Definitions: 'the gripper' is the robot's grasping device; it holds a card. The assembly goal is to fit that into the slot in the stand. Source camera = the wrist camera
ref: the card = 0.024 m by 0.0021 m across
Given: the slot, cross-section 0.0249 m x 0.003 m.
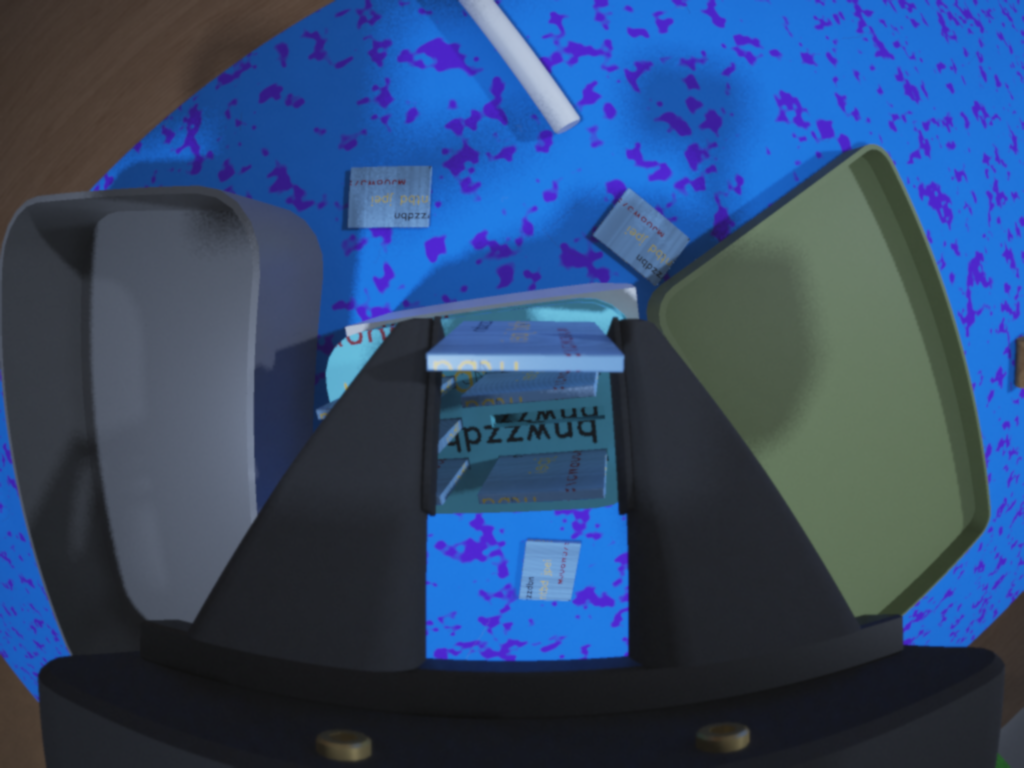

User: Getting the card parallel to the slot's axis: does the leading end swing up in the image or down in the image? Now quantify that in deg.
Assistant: 0.8° down

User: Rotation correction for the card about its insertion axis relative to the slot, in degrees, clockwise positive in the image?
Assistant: -8.1

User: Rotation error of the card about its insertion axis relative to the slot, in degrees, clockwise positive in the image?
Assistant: +8.1

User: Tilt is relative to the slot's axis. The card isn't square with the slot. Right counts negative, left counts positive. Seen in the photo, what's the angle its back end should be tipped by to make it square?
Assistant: 8.3°

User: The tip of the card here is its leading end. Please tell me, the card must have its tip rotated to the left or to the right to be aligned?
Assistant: To the right.

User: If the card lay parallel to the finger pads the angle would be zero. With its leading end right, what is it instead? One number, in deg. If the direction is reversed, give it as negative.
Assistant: 2.9

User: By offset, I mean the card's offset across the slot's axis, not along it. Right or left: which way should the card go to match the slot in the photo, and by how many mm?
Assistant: Right, 2 mm

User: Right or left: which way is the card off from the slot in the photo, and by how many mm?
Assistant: Left, 2 mm

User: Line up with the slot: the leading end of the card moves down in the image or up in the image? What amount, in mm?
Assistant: 21 mm down

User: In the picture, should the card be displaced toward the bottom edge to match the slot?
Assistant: Yes
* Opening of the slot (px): (546, 417)
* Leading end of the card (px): (529, 326)
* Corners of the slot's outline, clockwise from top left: (490, 415), (603, 405), (605, 418), (492, 427)
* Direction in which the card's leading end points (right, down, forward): [0.05, -0.25, 0.97]
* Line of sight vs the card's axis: 7.9°
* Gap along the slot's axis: 12 mm
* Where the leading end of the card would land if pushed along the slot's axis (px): (538, 319)
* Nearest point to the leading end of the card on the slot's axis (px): (539, 435)
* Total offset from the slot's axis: 21 mm
